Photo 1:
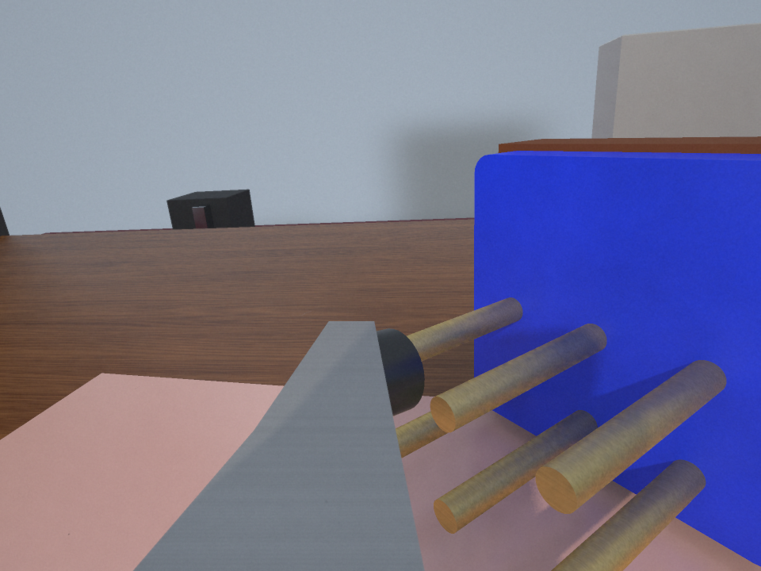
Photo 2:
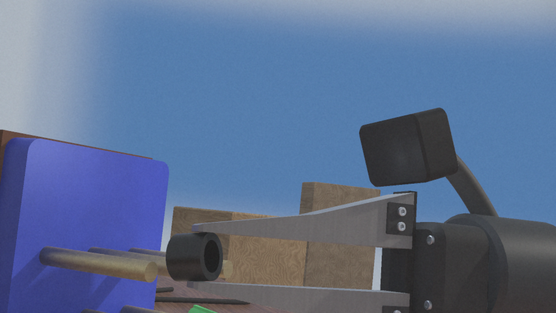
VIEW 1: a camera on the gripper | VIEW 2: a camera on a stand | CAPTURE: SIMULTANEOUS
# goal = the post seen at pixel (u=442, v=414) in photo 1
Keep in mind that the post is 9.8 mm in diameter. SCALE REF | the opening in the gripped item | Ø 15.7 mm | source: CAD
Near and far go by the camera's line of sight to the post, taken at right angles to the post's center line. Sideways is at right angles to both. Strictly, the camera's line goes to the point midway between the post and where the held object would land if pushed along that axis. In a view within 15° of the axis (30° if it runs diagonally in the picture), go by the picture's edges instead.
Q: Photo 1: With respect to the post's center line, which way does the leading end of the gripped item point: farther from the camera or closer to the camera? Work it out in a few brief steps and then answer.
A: If it were straight, the gripped item would be seen about 60° from end-on
It's seen about 51° from end-on
Its tail end leans 60 - 51 = 9° closer to the camera, so its leading end points farther from the camera
Answer: farther

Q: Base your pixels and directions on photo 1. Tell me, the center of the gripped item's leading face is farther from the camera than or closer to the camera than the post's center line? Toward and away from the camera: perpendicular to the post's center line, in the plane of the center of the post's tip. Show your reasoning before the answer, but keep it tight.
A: Photo 1: leading end at (395, 369), post at (442, 414)
Photo 2: leading end at (177, 257), post at (192, 270)
Let g be the gap along the axis, d the offset away from photo 1's camera, and s the offset downward in photo 1
s ≈ -16.1 mm
In photo 1 it looks 5.9 mm out along the axis: 0.84 g + 0.54 d + 0.04 s = 5.9
In photo 2 it looks -8.2 mm out along the axis: 0.83 g - 0.4 d + 0.39 s = -8.2
Solving: g = 2.0 mm, d = 9.0 mm
Answer: farther

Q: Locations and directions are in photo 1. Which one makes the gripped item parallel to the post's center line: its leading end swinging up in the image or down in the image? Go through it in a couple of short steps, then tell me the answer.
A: Leading end at (395, 369)
10 mm back along its center line: (368, 377)
If it were straight, that would be at (366, 381)
The difference has a component of 2.2 px up in the image
At about 3.75 px/mm, that's 2.2 / 3.75 = 0.6 mm
Its tail end leans asin(0.6 / 10) = 3° that way, so its leading end points down in the image
Answer: up

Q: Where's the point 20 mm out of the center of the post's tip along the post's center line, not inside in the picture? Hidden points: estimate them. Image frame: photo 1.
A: (379, 446)

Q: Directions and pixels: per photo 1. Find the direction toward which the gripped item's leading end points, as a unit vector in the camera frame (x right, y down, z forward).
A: [0.76, -0.12, 0.63]

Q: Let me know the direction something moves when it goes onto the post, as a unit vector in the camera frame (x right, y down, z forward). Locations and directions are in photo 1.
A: [0.82, -0.24, 0.52]

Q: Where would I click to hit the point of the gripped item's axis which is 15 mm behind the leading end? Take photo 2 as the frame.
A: (204, 256)

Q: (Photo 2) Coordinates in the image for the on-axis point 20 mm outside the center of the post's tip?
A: (225, 275)

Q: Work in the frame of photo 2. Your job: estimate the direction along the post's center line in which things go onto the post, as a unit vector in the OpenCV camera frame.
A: [-0.88, -0.05, 0.48]

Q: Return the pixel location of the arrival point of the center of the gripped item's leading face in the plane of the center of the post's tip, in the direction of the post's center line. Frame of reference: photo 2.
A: (174, 257)

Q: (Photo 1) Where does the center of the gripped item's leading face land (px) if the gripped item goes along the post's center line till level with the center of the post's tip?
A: (401, 366)

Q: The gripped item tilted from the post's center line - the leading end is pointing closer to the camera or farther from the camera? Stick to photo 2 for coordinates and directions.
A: closer

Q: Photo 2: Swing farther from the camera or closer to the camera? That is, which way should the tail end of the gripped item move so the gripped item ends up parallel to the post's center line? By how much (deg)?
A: closer, 4°

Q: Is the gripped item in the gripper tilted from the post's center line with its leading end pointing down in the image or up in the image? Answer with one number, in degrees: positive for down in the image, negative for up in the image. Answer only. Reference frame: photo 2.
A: +9

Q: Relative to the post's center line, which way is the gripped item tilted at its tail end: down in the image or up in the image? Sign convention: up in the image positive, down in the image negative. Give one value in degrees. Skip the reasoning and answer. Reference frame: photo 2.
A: +9
